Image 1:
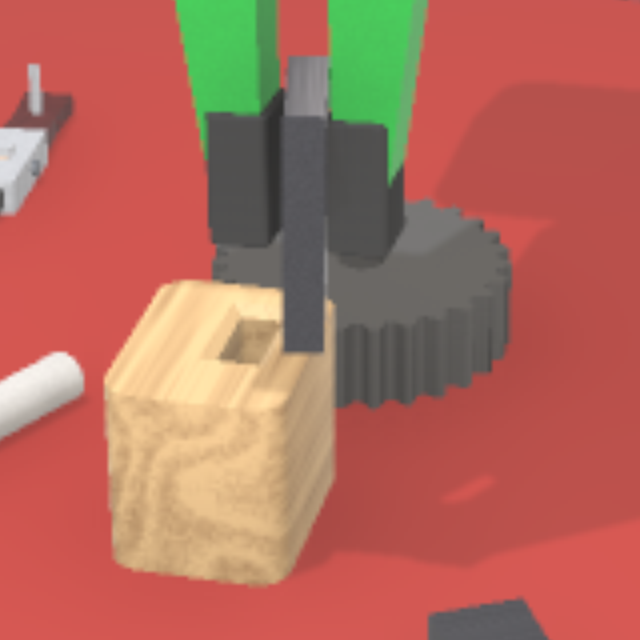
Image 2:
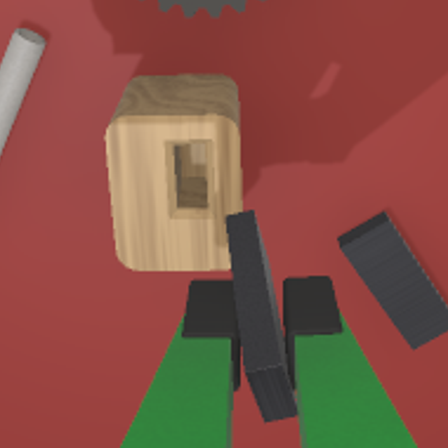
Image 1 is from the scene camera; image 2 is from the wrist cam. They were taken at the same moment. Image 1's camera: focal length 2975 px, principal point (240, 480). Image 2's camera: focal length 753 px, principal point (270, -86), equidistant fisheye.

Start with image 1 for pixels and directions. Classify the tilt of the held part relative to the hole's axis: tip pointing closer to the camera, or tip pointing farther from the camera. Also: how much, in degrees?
Farther, 11°
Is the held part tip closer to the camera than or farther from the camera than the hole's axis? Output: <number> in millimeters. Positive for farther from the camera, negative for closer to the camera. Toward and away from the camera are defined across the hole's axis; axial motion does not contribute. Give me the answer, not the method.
-13
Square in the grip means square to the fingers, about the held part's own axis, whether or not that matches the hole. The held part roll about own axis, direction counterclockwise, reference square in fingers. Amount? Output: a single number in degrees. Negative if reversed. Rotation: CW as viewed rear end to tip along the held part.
11
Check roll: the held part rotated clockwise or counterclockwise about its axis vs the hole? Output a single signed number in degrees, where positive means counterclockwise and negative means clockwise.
12
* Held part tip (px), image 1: (304, 322)
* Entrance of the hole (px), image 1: (248, 333)
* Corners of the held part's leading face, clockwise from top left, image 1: (287, 290), (326, 291), (322, 355), (282, 353)
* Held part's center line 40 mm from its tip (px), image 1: (306, 99)
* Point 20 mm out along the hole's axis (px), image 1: (245, 215)
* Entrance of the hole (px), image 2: (190, 180)
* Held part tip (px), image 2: (247, 238)
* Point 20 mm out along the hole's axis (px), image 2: (185, 223)
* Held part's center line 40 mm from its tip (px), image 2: (271, 385)
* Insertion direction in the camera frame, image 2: [-0.05, -0.07, 1.00]
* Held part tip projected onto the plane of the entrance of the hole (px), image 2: (246, 220)
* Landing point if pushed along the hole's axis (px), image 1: (305, 372)
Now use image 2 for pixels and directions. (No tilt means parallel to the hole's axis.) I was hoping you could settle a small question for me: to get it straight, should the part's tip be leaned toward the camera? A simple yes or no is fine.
No
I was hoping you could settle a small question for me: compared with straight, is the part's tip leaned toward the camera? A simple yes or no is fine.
Yes
